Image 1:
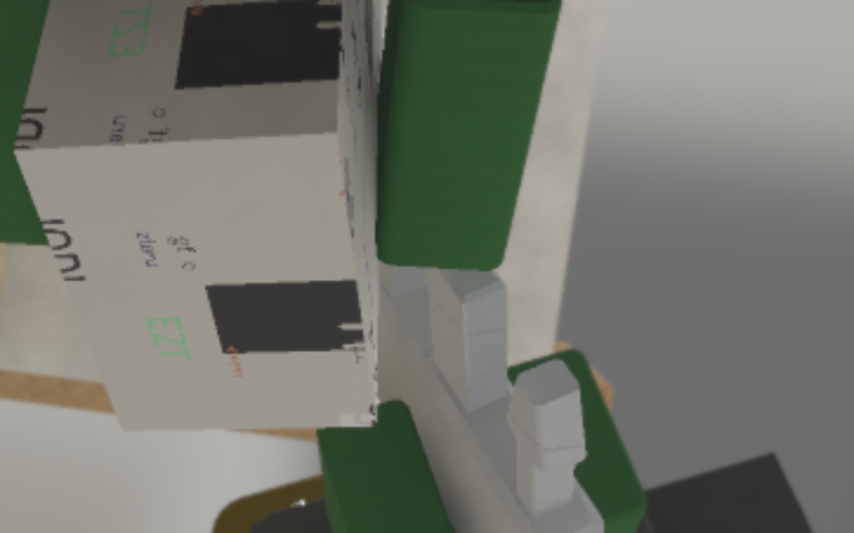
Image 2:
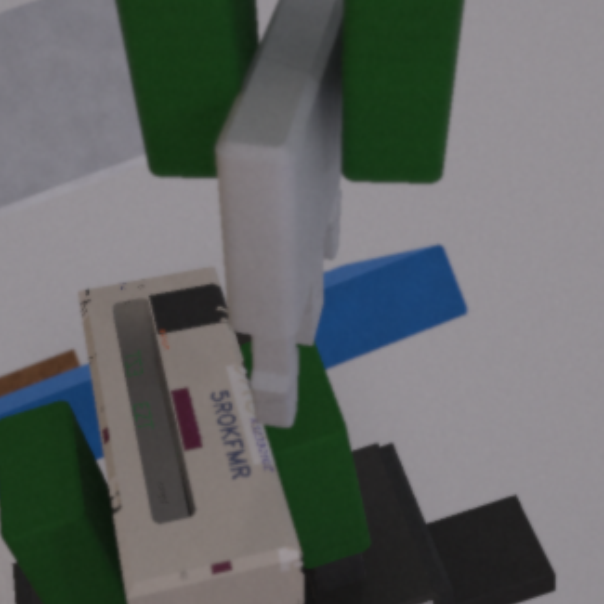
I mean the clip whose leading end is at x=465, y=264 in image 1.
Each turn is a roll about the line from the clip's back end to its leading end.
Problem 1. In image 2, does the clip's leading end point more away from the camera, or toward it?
Away
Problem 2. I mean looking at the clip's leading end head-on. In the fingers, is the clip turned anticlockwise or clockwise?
Anticlockwise
